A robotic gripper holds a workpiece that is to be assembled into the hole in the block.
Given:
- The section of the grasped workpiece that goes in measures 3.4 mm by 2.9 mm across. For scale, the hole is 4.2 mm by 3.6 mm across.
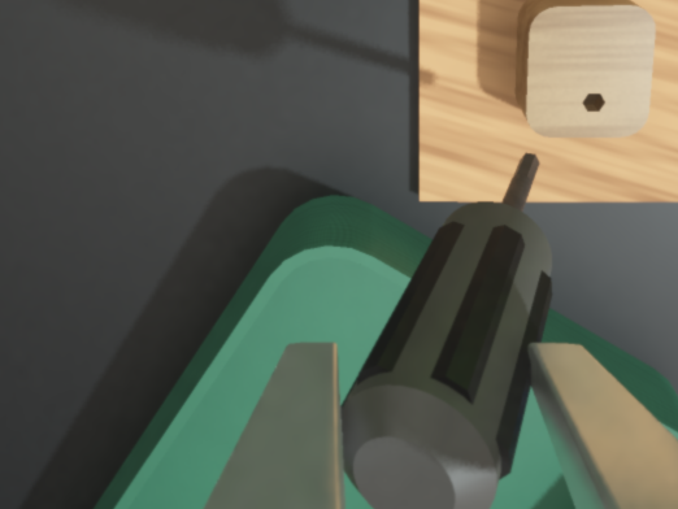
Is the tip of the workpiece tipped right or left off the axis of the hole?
Right

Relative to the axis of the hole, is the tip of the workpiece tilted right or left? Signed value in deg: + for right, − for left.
19

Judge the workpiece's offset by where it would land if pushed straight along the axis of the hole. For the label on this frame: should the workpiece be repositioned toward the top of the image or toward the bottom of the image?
Top

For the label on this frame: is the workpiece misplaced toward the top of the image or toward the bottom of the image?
Bottom

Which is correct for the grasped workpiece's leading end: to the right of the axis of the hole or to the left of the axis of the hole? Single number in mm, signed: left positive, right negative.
13.3

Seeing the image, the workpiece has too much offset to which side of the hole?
The left

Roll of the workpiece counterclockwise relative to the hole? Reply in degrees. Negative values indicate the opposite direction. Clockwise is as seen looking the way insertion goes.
-2

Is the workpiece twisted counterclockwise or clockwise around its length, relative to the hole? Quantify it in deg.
Clockwise, 2 deg
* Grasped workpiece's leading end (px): (530, 160)
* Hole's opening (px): (593, 102)
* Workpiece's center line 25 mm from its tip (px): (504, 224)
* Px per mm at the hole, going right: 5.5
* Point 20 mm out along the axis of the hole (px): (627, 144)
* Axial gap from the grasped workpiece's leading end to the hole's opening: 11.7 mm
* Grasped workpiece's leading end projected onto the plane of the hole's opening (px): (518, 135)
